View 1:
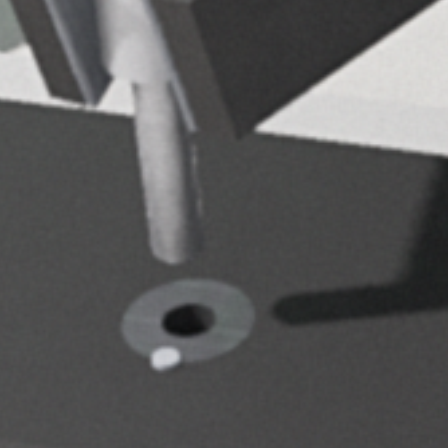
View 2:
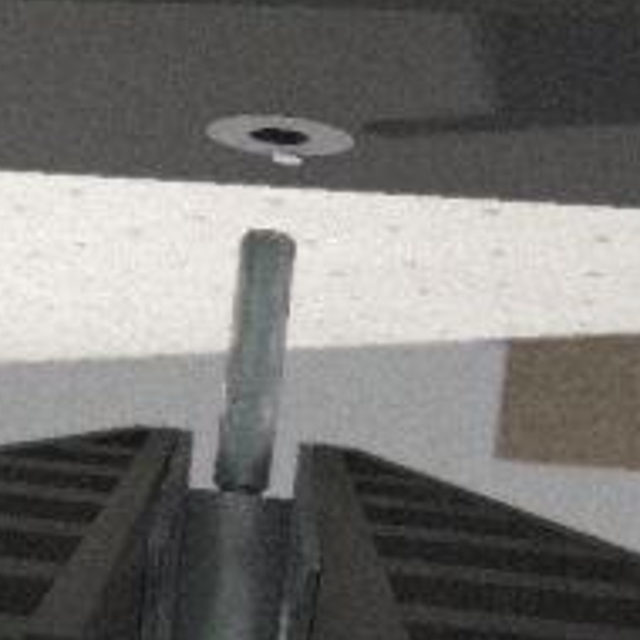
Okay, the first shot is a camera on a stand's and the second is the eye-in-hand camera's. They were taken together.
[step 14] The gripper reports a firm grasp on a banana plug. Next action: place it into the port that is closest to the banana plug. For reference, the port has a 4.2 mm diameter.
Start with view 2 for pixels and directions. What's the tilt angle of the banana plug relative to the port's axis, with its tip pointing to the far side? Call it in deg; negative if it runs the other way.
0
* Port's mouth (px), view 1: [188, 321]
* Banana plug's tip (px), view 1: [179, 252]
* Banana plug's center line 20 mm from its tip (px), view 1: [151, 30]
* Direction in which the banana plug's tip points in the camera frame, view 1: [0.05, 0.82, 0.57]
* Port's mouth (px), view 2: [279, 136]
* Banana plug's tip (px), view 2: [269, 232]
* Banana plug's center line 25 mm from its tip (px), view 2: [228, 592]
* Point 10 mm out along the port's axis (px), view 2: [263, 282]
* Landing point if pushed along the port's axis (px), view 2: [279, 136]
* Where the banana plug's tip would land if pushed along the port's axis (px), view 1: [188, 321]
